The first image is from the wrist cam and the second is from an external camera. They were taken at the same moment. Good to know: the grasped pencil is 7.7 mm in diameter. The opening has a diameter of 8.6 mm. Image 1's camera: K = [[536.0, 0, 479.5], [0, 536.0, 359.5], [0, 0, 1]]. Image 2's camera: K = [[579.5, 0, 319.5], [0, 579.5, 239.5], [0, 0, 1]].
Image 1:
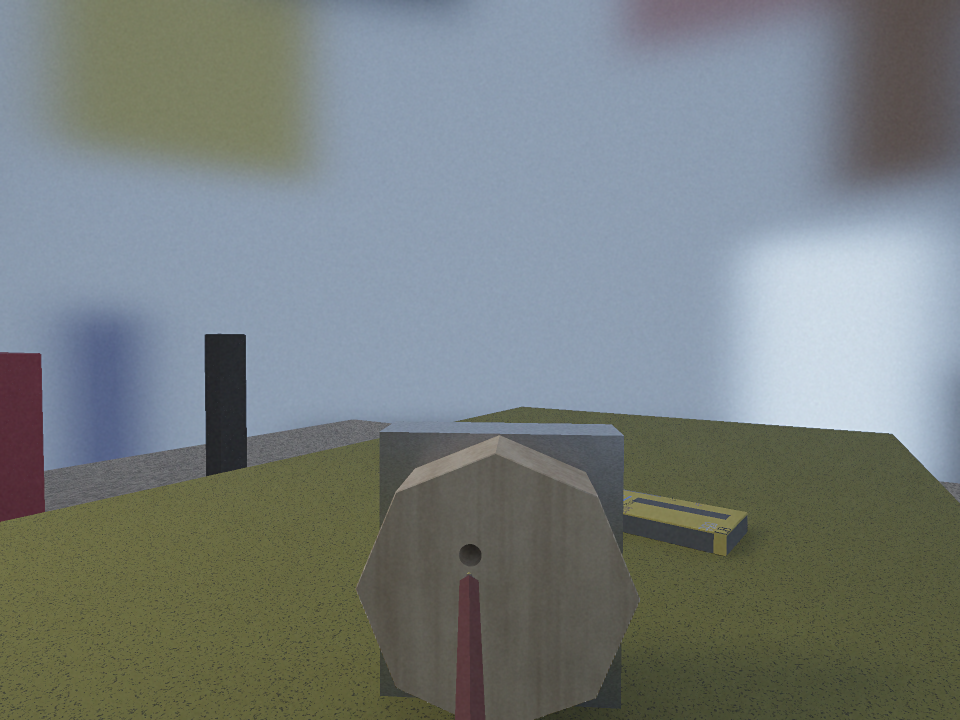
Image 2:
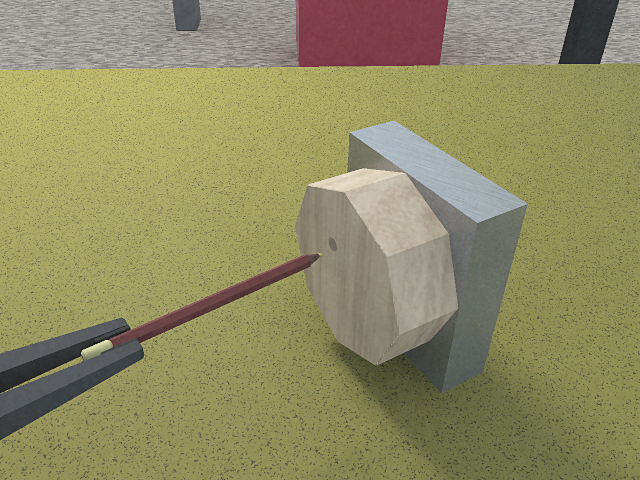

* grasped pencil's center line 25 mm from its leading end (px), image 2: (284, 270)
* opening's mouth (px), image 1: (470, 555)
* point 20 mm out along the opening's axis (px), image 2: (301, 255)
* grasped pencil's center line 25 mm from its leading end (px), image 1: (469, 607)
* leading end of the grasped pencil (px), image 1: (468, 573)
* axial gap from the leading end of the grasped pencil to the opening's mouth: 7 mm
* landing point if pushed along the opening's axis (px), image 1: (470, 565)
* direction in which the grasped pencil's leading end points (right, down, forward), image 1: [-0.02, -0.03, 1.00]

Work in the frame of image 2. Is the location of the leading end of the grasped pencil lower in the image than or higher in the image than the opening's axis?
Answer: lower
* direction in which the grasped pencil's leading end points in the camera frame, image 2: [0.81, -0.34, 0.48]
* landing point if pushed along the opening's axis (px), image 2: (332, 250)
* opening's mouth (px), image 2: (332, 244)
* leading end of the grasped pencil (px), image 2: (322, 254)

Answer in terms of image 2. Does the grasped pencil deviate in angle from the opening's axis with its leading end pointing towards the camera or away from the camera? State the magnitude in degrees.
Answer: 4 deg away

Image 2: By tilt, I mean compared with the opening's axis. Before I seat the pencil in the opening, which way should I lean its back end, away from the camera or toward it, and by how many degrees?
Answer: Away from the camera, by 4 degrees.

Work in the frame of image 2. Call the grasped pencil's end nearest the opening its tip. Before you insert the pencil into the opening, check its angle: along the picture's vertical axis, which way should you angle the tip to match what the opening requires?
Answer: Down

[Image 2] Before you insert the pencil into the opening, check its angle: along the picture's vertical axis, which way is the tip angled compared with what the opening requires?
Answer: Up

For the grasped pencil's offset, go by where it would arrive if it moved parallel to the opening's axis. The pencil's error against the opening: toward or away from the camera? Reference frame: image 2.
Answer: Away

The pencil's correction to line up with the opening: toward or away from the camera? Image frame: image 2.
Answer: Toward

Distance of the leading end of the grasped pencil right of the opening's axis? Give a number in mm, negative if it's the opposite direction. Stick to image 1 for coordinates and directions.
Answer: +1

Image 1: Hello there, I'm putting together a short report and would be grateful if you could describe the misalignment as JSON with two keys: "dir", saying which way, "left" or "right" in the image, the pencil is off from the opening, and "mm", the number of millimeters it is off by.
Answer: {"dir": "right", "mm": 1}
